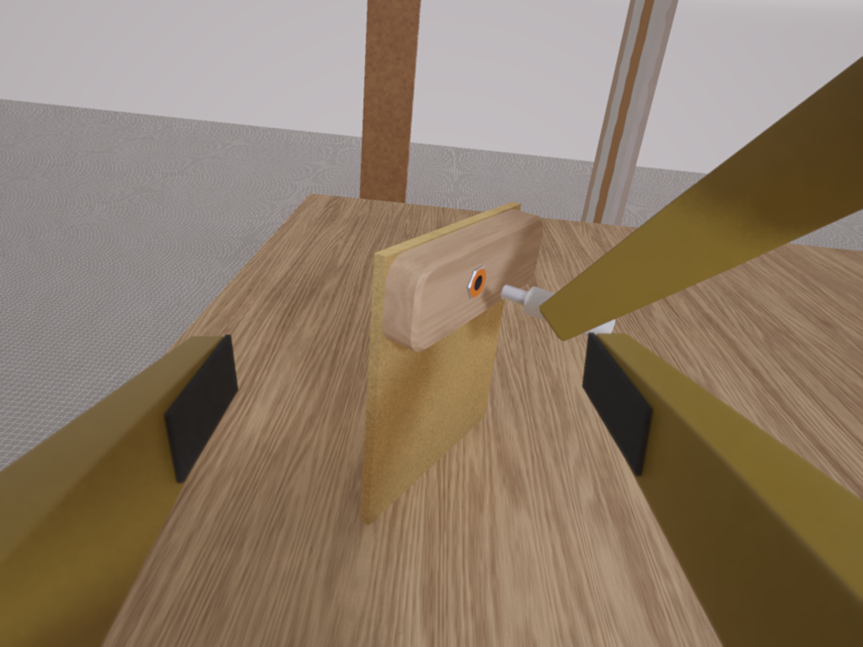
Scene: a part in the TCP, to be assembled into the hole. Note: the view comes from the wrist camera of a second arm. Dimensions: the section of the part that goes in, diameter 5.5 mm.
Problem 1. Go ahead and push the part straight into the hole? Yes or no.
Yes. It's lined up and straight, so push it straight in.
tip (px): [502, 291]
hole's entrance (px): [478, 282]
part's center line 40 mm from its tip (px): [608, 326]
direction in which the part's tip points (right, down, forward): [-0.83, -0.32, 0.46]
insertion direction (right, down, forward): [-0.82, -0.33, 0.47]
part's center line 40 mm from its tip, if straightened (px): [607, 327]
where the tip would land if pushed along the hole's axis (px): [478, 282]
